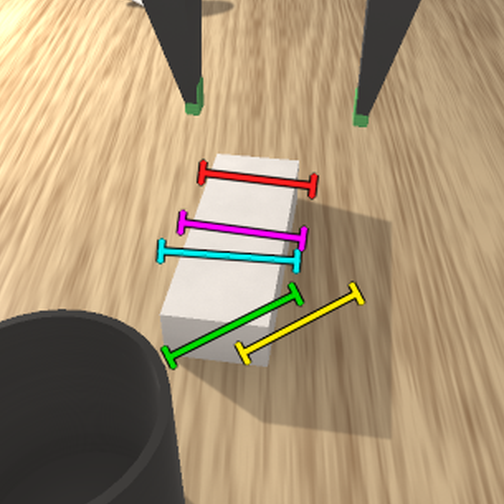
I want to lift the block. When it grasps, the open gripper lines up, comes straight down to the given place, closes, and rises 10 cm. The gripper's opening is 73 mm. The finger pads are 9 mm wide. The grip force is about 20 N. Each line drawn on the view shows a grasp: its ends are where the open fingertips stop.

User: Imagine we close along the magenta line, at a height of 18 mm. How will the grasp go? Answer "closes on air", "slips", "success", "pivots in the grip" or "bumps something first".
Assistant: success
